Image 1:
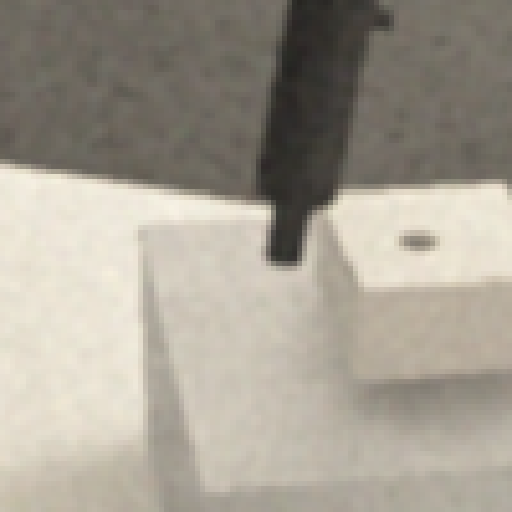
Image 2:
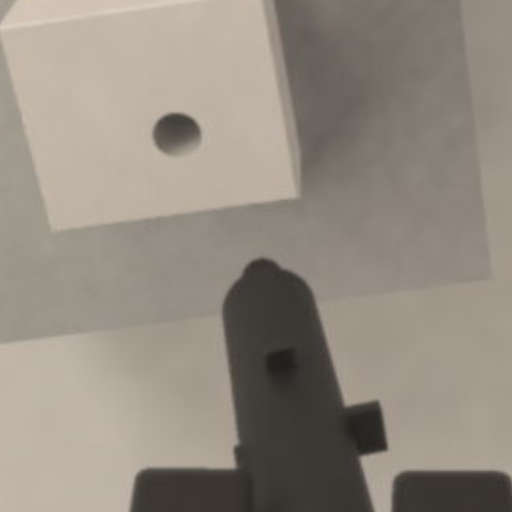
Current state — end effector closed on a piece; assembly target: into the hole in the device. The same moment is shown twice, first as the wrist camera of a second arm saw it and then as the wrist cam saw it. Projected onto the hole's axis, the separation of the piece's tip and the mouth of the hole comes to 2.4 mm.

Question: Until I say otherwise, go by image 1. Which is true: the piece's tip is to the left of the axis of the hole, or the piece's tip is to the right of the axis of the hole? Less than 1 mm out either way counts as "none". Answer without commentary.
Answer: left
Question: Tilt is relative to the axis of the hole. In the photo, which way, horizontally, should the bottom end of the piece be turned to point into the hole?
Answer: Right
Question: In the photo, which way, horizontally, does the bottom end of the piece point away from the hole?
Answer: Left
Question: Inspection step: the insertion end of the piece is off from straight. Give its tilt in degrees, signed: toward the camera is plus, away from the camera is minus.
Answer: -6°
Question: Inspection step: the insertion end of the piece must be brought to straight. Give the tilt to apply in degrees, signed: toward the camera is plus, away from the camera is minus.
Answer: 6°
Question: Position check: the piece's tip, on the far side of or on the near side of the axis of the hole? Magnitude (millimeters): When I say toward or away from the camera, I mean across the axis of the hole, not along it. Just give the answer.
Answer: near side, 12.7 mm
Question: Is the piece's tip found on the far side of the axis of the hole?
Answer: no
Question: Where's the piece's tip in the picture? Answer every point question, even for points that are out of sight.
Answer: [283, 258]
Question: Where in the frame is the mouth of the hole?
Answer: [419, 241]
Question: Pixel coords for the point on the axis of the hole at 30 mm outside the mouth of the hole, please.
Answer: [427, 55]
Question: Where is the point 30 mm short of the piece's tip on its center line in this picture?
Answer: [317, 76]
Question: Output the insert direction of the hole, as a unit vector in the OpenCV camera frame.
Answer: [-0.07, 0.91, 0.41]
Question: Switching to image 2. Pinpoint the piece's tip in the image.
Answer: [262, 277]
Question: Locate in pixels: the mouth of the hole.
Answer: [177, 135]
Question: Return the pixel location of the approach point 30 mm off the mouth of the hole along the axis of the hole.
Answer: [152, 244]
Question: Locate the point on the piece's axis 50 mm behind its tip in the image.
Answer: [300, 464]
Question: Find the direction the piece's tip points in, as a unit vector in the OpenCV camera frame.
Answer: [-0.10, -0.23, 0.97]
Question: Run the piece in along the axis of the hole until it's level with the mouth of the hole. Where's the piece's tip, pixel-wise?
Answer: [262, 268]
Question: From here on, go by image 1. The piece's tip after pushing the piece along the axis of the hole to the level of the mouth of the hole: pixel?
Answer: [283, 273]
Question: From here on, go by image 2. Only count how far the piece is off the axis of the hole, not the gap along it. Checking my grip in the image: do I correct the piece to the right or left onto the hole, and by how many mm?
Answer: Left, 14.5 mm
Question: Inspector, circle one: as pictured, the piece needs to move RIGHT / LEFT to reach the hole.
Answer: Left
